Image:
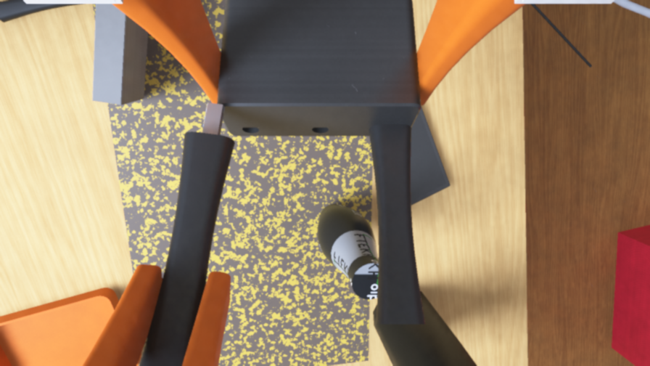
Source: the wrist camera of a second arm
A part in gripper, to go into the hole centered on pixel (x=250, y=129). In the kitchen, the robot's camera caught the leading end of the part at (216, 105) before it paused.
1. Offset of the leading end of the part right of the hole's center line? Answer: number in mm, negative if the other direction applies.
-12
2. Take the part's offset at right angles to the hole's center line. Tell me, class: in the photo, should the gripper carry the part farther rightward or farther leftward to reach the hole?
It should carry it farther rightward.
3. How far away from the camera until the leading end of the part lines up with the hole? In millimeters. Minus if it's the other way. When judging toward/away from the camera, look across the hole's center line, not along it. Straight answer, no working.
17
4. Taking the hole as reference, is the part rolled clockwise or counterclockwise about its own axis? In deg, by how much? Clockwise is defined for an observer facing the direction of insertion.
clockwise, 7°
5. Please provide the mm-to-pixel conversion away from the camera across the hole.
1.1
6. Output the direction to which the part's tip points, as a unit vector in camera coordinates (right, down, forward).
[0.09, -0.95, 0.29]
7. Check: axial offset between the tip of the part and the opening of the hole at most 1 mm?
yes
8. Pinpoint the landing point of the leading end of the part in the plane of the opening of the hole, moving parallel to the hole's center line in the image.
(216, 104)
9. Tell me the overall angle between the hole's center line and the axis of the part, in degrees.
5°
